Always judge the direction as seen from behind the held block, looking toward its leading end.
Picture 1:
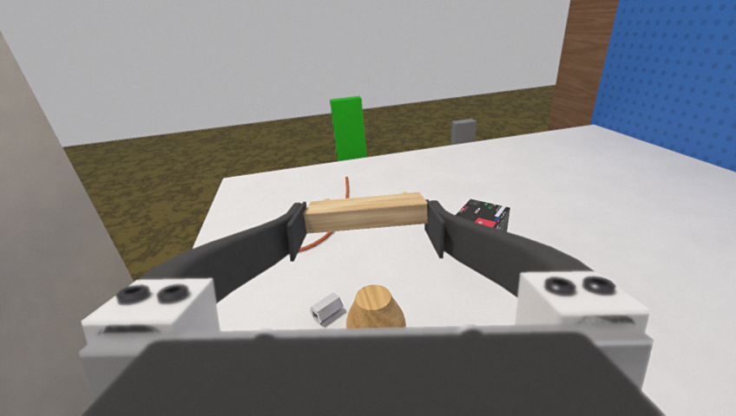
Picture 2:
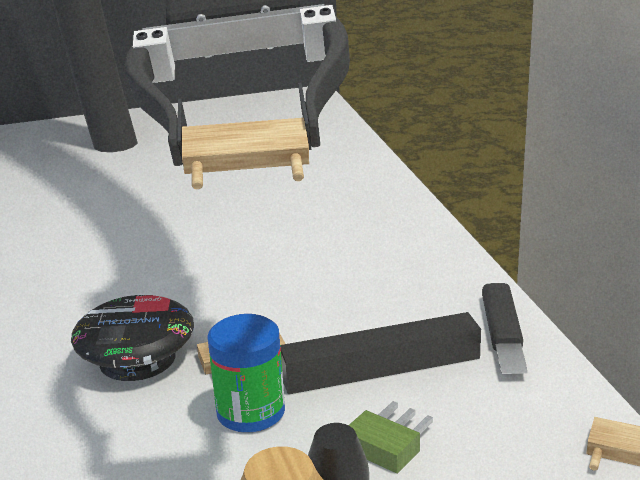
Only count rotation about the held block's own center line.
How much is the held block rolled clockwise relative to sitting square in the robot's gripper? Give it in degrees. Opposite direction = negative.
-4
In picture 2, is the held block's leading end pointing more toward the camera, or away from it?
Toward
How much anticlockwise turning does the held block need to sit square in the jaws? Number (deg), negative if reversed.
-4
